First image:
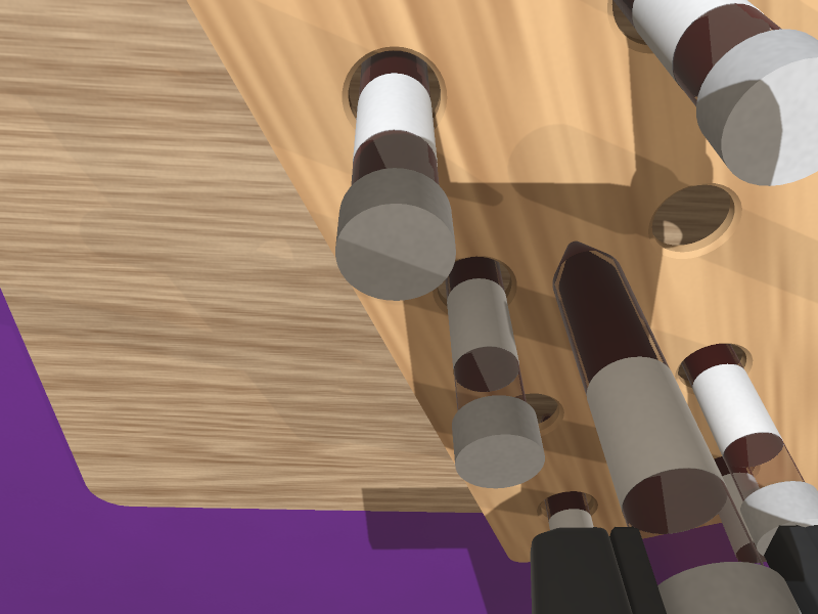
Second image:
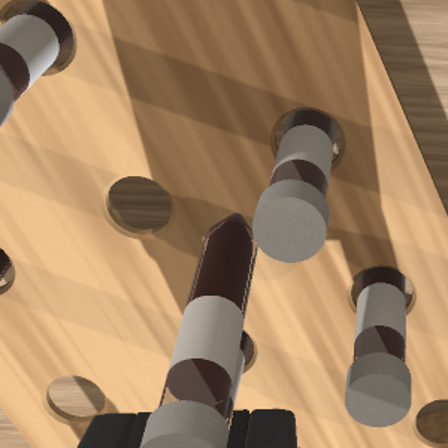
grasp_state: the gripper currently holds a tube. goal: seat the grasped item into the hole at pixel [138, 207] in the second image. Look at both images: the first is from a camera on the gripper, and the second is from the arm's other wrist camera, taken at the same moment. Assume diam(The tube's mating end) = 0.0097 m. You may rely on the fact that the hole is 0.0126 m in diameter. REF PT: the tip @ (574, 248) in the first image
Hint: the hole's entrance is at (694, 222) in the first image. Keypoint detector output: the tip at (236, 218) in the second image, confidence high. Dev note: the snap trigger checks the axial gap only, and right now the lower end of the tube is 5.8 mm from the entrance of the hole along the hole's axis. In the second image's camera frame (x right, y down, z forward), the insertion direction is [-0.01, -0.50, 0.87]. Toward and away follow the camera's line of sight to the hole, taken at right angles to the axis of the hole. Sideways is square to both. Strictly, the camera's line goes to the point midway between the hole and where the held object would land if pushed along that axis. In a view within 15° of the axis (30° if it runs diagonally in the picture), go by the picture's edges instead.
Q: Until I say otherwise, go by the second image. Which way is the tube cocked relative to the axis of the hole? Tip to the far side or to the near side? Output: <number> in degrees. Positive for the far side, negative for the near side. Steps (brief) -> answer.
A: If it were straight, the tube would be seen about 29° from end-on
It's seen about 33° from end-on
Its tail end leans 33 - 29 = 4° to the far side, so its tip points to the near side
Final answer: -4
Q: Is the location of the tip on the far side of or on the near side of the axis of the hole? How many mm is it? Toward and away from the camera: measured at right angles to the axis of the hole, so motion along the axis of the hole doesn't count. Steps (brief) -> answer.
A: The second image: tip at (236, 218), hole at (138, 207)
The first image: tip at (574, 248), hole at (694, 222)
Let g be the gap along the axis, d the offset away from the second image's camera, and s the offset to the right in the second image
s ≈ 17.7 mm
In the second image it looks -6.4 mm out along the axis: 0.5 g + 0.86 d - 0.08 s = -6.4
In the first image it looks -5.2 mm out along the axis: 0.65 g - 0.33 d - 0.68 s = -5.2
Solving: g = 5.8 mm, d = -9.2 mm
Final answer: 9.2 mm to the near side
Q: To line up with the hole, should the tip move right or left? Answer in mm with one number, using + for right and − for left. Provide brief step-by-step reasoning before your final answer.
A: Tip at (236, 218), hole at (138, 207)
Gap along the axis ≈ 5.8 mm
Pushed straight in, it lands at (241, 204)
Its miss has a component of 93.9 px right
Scale that way ≈ 5.32 px/mm
Offset = 93.9 / 5.32 = 17.7 mm
Final answer: -17.7
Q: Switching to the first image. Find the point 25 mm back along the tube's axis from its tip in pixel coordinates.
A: (617, 356)
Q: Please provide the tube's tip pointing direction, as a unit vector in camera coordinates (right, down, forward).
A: [0.00, -0.59, 0.81]
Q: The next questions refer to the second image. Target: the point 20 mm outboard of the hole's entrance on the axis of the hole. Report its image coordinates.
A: (111, 258)
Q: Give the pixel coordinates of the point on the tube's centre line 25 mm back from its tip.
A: (218, 297)
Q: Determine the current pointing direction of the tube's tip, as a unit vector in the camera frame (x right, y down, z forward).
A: [-0.03, -0.58, 0.82]
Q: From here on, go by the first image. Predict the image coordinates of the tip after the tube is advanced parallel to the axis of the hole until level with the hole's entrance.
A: (567, 226)
